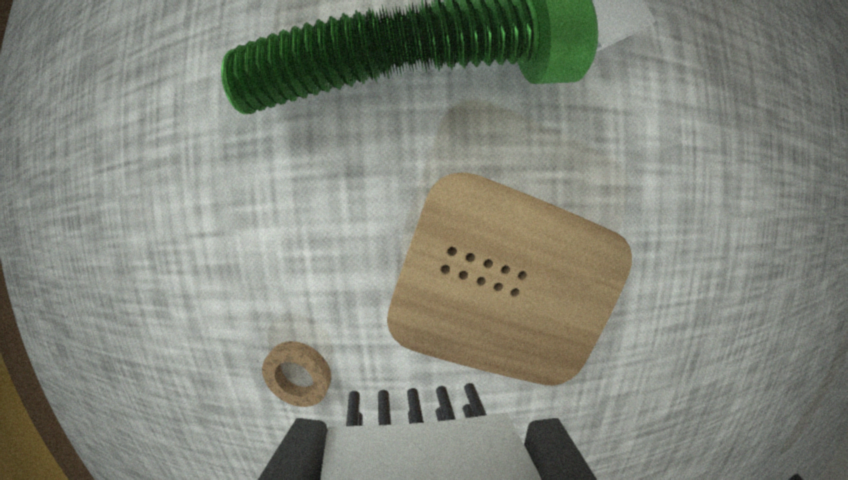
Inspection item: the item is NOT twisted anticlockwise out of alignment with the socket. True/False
False
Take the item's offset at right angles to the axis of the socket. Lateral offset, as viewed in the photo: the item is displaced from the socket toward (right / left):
Left
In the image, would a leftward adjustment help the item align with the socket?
No
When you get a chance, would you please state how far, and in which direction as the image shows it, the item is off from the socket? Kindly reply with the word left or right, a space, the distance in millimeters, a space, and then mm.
left 20.0 mm
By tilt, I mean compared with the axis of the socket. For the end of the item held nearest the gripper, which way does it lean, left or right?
right
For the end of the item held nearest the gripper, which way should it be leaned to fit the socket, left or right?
left
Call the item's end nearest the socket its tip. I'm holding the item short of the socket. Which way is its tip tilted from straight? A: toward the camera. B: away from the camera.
A
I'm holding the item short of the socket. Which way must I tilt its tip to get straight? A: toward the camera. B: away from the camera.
B
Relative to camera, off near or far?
Far
